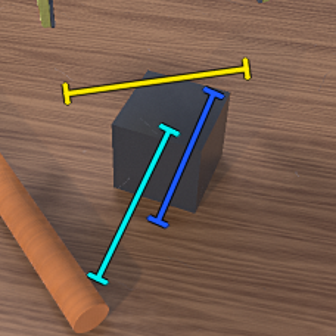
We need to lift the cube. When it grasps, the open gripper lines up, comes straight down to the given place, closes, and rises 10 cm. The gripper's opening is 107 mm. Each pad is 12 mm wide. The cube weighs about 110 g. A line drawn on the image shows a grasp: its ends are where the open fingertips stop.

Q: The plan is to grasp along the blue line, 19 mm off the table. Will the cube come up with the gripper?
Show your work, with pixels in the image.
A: Open fingertips: (157, 221) and (213, 93)
Way in: clear.
The fingers overlap it by 30 mm from their tips.
Width at the pads: 48 mm
Once gripped, the pads press on it head-on.
Weight: about 110 g
Center of mass: (171, 140), 10 mm horizontally from the middle of where it's gripped
The pads can hold that.
Answer: Yes
